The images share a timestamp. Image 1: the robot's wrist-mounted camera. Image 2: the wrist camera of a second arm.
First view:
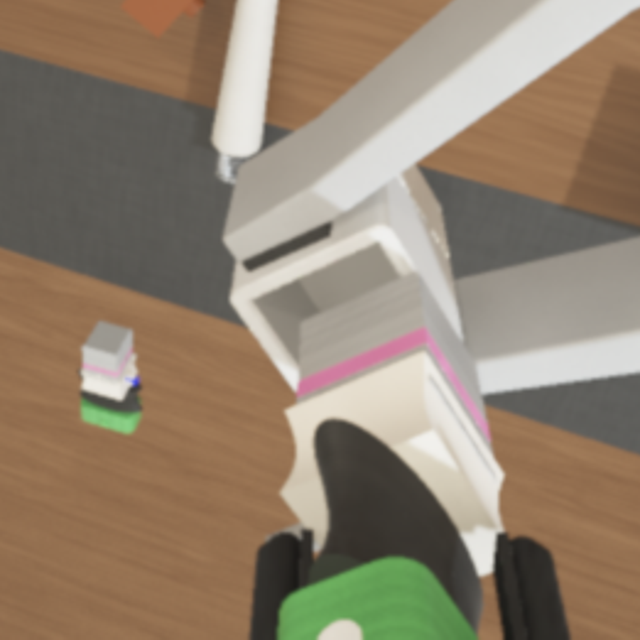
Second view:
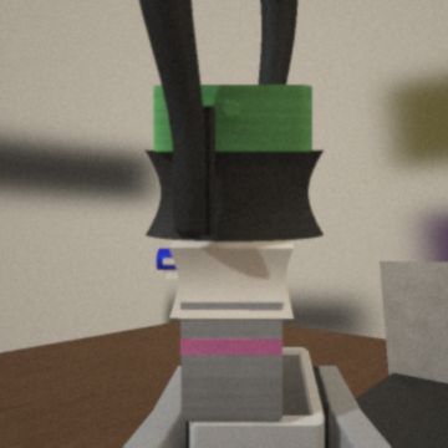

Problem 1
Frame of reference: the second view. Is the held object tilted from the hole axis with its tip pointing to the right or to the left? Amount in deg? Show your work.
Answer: Tip at (235,389)
50 mm back along its center line: (234,169)
If it were straight, that would be at (234,169)
The difference has a component of 0.0 px to the right
At about 4.5 px/mm, that's 0.0 / 4.5 = 0.0 mm
Its rear end leans asin(0.0 / 50) = 0° that way
Final answer: 0°
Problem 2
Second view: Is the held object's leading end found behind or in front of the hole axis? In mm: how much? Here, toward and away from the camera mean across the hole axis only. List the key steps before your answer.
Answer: The second view: tip at (235,389), hole at (257,378)
The first view: tip at (389,339), hole at (348,325)
Let g be the gap along the axis, d the offset away from the second view's camera, and s the offset to the right in the second view
s ≈ -5.2 mm
In the second view it looks -2.0 mm out along the axis: 0.83 g + 0.55 d + 0.02 s = -2.0
In the first view it looks 6.3 mm across the axis (right is positive): -0.87 d - 0.5 s = 6.3
Solving: g = 0.5 mm, d = -4.3 mm
Final answer: in front, 4.3 mm
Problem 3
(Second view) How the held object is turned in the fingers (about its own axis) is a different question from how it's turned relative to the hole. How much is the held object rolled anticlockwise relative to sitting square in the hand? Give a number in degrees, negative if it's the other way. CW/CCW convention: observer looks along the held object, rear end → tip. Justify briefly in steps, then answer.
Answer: Across its tip, its midline runs from (192,389) to (277,389)
Square in the fingers, that would run from (201,375) to (272,404)
So it's rolled about 30° anticlockwise
Final answer: 30
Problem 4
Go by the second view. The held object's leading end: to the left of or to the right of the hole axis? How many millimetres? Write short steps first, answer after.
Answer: Tip at (235,389), hole at (257,378)
Gap along the axis ≈ 0.5 mm
Pushed straight in, it lands at (235,391)
Its miss has a component of 22.2 px to the left
Scale that way ≈ 4.3 px/mm
Offset = 22.2 / 4.3 = 5.2 mm
Final answer: left, 5.2 mm
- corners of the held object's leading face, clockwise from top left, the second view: (199,363), (275,363), (279,421), (184,421)
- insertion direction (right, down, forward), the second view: [0.00, 1.00, 0.03]
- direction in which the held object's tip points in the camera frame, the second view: [0.00, 1.00, 0.03]
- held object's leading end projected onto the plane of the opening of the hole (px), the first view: (389,337)
